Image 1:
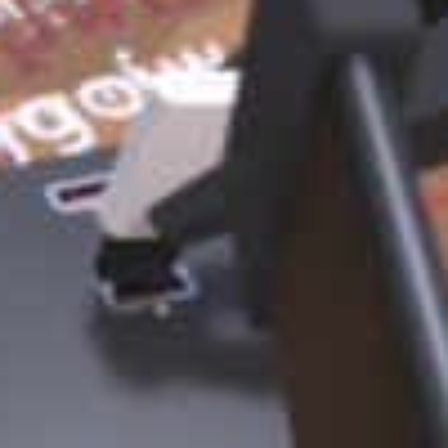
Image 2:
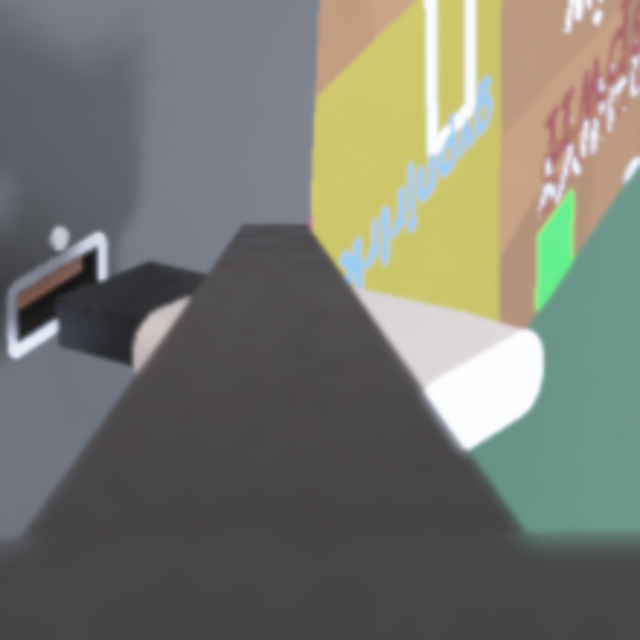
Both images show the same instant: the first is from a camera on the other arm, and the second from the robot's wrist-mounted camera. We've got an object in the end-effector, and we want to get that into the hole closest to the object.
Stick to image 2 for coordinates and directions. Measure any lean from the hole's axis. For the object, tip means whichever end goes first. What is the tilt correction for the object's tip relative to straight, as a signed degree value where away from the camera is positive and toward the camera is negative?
-13.0°
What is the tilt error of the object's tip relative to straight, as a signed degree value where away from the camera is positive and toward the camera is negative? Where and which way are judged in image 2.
+13.0°
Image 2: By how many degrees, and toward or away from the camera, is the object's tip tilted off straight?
13.0 degrees, away from the camera.
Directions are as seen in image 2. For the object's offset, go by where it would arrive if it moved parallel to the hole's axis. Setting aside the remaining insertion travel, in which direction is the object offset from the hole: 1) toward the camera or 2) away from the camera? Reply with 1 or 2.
2
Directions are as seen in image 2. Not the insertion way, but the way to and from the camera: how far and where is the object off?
3.1 mm too far from the camera
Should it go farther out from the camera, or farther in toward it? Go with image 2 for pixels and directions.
Farther in toward the camera, 3.1 mm.
